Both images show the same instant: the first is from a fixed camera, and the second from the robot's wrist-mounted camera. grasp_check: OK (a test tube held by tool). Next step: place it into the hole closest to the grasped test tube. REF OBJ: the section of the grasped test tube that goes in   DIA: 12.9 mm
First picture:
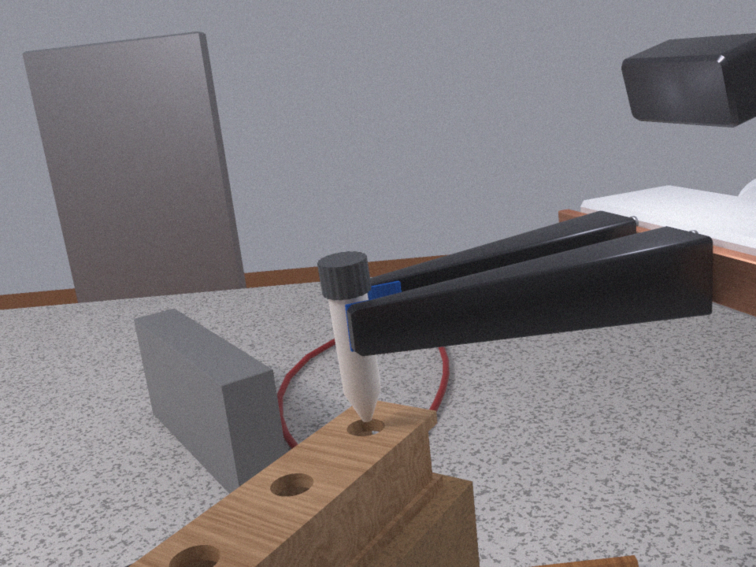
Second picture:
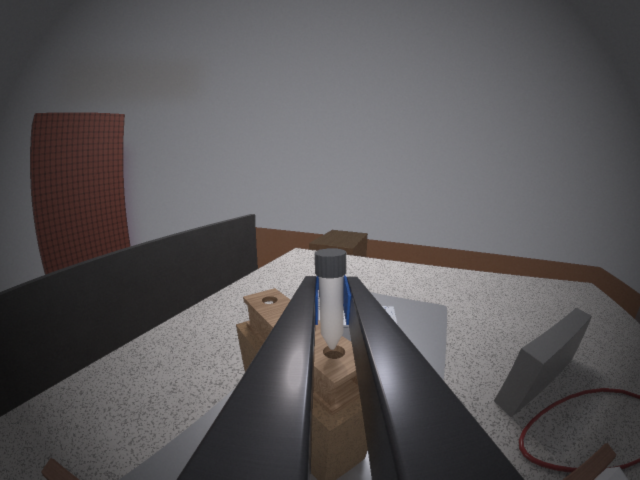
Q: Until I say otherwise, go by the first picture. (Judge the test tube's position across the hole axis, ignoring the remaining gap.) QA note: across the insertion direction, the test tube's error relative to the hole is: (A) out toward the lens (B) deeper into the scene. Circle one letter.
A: A
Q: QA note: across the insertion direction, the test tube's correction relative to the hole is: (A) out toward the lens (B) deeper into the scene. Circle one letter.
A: B
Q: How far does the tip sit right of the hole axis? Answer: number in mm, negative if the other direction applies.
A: 0.8
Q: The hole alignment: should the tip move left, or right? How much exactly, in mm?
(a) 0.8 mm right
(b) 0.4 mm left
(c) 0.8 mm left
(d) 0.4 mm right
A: c
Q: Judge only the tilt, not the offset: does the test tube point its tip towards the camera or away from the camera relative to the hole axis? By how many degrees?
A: 3° away
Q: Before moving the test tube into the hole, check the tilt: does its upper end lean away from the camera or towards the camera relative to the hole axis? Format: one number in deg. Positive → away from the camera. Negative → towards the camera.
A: -3
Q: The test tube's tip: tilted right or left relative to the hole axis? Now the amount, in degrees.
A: 2° right
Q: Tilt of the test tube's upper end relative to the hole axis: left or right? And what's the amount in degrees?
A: 2° left
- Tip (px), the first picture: (367,419)
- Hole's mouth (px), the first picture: (365,427)
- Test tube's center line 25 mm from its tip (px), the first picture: (356,354)
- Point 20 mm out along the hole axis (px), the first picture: (359,374)
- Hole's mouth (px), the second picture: (334,351)
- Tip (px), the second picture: (332,348)
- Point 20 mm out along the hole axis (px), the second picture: (335,324)
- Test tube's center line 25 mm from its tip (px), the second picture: (331,311)
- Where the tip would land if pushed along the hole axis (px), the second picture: (332,352)
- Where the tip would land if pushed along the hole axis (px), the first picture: (368,428)
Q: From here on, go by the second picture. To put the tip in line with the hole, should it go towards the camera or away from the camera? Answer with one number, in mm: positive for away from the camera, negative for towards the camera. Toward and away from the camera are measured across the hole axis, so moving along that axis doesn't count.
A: 0.6
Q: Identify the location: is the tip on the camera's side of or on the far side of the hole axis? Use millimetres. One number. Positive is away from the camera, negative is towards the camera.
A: -0.6
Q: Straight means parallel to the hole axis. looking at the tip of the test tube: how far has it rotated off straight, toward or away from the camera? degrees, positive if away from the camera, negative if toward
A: -2°
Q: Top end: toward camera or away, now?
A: away
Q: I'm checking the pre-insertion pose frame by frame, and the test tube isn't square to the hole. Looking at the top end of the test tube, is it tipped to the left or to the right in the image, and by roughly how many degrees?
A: To the left, about 3°
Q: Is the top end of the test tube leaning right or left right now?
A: Left
